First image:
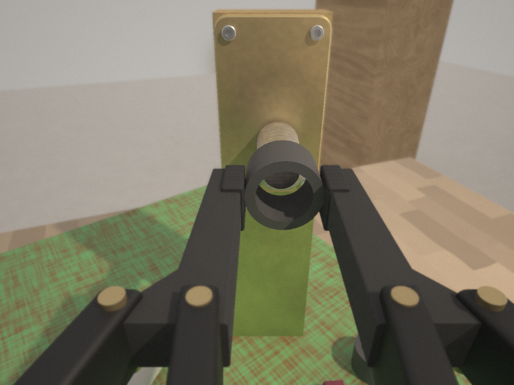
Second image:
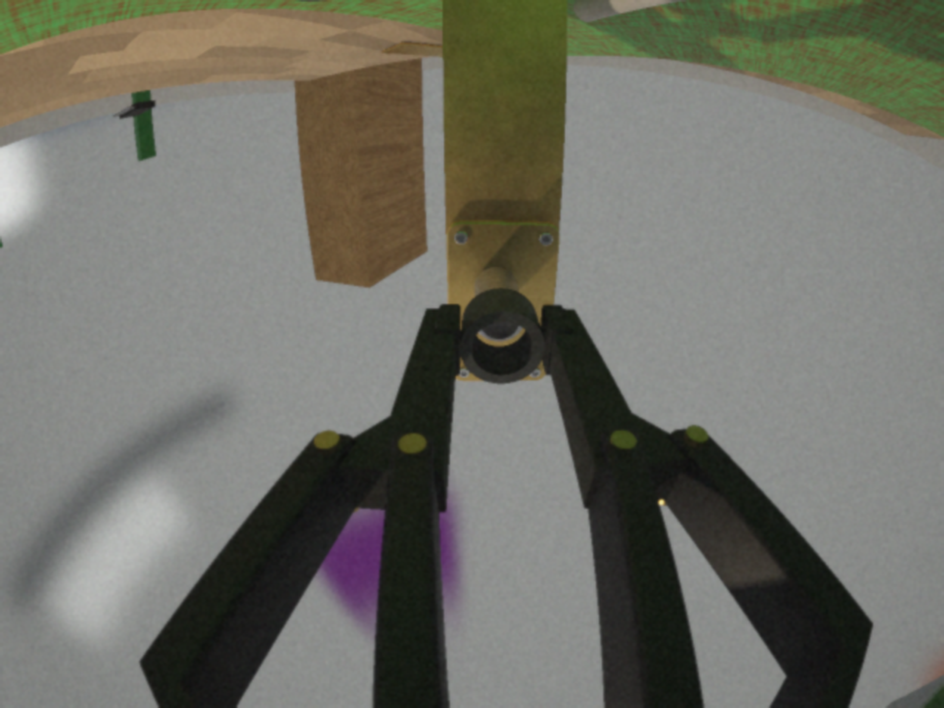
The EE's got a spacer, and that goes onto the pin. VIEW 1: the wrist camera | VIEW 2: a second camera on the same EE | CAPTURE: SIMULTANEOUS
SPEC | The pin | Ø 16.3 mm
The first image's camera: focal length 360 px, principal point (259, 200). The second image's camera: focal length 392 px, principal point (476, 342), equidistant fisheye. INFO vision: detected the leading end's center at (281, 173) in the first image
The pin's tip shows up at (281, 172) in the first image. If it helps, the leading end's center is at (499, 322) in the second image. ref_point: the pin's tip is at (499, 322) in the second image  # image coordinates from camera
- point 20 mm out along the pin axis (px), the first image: (284, 204)
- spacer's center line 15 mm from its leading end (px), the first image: (284, 195)
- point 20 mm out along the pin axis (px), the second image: (503, 357)
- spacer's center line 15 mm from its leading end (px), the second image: (502, 347)
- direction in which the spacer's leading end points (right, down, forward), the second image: [0.00, -0.51, 0.86]
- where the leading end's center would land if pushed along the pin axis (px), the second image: (499, 322)
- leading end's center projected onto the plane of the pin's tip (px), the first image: (281, 172)
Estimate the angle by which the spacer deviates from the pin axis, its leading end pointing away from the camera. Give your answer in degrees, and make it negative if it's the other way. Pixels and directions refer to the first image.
0.0
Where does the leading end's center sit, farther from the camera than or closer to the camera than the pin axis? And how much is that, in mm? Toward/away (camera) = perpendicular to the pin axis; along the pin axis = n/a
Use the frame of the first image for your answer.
0 mm
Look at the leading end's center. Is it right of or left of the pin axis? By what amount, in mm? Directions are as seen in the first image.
0 mm
